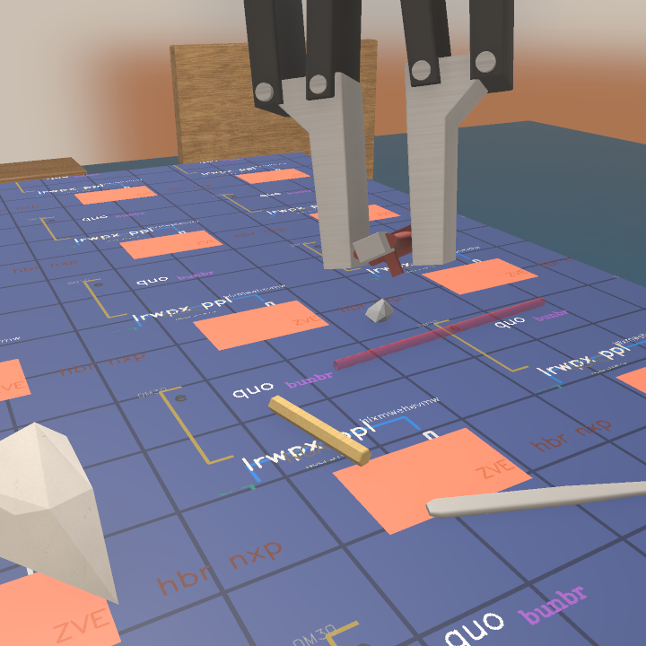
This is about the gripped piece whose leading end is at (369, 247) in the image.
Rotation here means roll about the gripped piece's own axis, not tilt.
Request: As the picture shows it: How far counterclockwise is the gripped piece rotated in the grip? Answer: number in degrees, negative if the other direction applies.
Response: +20
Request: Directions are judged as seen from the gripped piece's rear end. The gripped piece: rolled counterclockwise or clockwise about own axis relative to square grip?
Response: Clockwise
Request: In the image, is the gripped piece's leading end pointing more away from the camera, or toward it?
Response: Toward
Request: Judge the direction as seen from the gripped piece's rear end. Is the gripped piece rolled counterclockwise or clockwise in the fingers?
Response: Clockwise
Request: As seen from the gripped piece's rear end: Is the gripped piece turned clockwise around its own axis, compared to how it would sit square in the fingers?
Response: Yes
